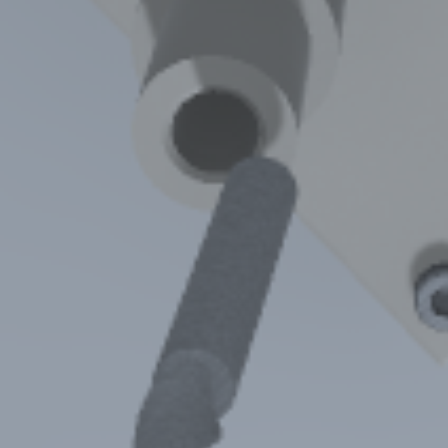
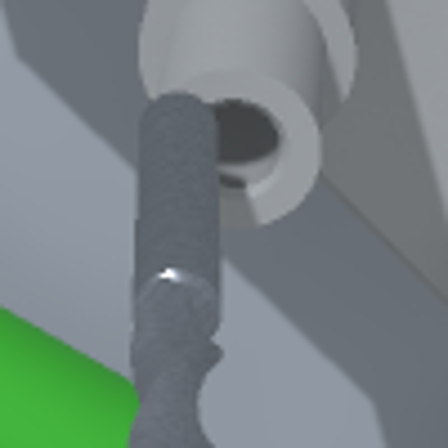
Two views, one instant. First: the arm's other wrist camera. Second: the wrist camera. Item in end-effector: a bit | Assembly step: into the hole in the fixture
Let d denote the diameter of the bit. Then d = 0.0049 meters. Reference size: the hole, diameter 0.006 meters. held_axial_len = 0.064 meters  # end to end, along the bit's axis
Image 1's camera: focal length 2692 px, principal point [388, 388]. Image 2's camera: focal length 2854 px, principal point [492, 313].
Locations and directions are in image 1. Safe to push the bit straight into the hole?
No. Tilt the bit's back end 4 degrees right, pivoting on its leading end. Move the bit 3.8 mm left and 1.9 mm to the near side. Then push it straight in.
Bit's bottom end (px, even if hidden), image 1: [262, 187]
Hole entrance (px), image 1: [214, 135]
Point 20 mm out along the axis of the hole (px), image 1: [185, 257]
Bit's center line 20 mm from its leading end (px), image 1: [216, 321]
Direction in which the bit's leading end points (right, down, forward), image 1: [0.10, -0.47, 0.88]
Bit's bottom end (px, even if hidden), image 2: [178, 125]
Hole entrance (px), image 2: [234, 149]
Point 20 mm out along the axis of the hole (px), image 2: [216, 281]
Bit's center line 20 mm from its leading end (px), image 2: [177, 250]
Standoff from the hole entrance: 2.4 mm
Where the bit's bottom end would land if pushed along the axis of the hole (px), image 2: [180, 111]
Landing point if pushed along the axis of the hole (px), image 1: [264, 173]
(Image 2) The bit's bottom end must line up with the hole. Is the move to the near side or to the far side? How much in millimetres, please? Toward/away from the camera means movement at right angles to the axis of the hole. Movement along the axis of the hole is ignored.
2.0 mm to the far side
